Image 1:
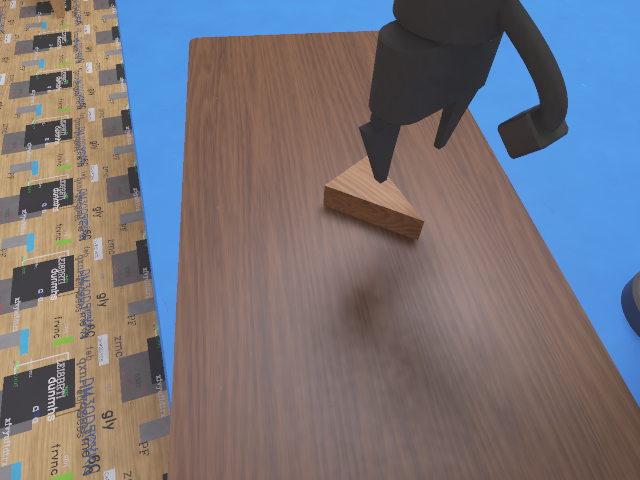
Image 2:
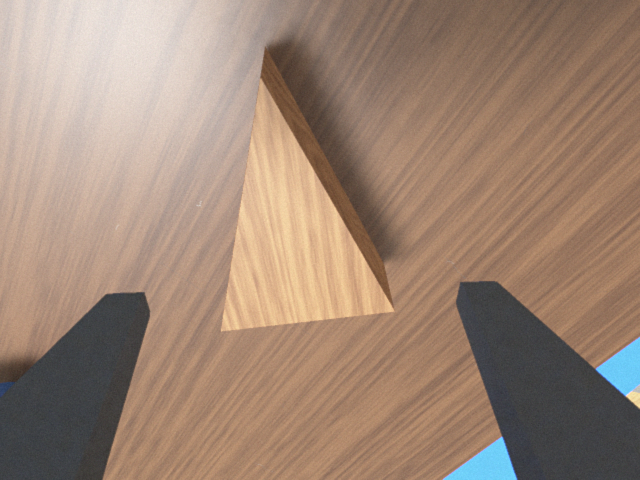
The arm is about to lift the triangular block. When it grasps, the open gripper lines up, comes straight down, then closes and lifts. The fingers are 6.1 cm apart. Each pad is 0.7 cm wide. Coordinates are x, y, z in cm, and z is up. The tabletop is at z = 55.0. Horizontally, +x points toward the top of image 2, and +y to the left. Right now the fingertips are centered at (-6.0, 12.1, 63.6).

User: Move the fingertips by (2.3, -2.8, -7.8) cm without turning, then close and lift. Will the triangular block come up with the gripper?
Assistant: No

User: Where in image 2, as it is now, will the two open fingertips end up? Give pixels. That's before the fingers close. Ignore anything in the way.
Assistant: (288, 52) and (494, 49)

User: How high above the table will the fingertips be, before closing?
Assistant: 0.7 cm

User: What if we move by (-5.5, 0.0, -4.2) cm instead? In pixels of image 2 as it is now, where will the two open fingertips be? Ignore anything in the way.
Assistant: (212, 330) and (396, 323)

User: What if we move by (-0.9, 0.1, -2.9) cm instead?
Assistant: (178, 247) and (418, 240)

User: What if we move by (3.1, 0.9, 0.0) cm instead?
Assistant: (49, 162) and (436, 153)

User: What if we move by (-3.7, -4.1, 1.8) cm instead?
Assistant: (359, 476) and (638, 464)

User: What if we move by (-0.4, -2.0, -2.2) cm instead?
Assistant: (258, 245) and (513, 238)

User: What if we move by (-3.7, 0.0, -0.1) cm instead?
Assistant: (180, 410) and (431, 400)

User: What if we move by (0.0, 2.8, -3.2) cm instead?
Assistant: (62, 213) and (313, 206)

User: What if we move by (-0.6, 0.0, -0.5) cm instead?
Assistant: (158, 305) and (447, 296)
